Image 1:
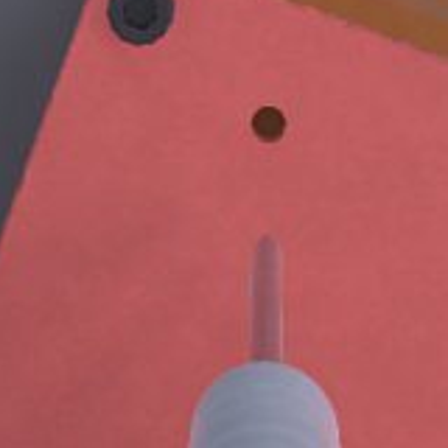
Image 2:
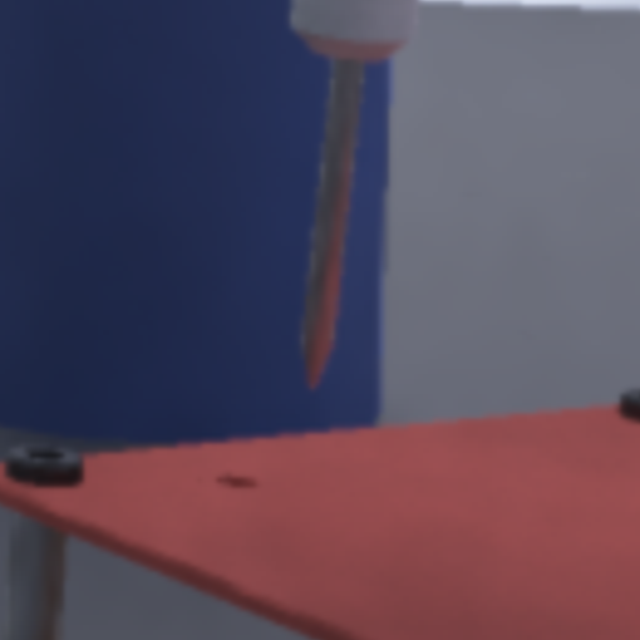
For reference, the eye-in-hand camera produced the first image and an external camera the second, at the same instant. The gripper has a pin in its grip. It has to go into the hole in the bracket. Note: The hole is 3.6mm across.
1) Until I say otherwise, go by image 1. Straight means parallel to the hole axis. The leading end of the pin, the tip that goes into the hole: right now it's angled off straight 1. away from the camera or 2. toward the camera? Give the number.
2

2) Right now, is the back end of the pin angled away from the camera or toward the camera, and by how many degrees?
Away from the camera, 2 degrees

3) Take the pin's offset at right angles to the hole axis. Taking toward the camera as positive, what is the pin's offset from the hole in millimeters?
-7 mm

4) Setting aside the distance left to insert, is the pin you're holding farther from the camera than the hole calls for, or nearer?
Farther

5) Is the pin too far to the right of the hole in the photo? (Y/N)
N

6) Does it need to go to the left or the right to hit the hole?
right

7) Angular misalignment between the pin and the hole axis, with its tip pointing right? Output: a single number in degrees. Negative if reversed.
2

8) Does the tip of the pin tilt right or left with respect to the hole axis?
right
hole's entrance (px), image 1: (268, 124)
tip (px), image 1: (266, 233)
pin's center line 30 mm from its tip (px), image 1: (264, 427)
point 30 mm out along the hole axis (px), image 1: (277, 249)
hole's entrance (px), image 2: (236, 481)
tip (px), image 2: (311, 387)
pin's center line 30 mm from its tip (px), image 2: (351, 45)
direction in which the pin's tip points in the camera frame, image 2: [-0.06, 0.98, 0.20]
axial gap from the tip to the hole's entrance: 10 mm
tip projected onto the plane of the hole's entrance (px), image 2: (302, 498)
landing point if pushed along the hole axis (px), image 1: (264, 193)

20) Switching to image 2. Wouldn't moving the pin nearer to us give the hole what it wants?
No

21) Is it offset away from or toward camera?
Toward

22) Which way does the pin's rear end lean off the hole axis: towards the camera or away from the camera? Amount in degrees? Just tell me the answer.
towards, 3°

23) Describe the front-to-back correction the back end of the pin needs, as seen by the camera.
Leaning away from the camera
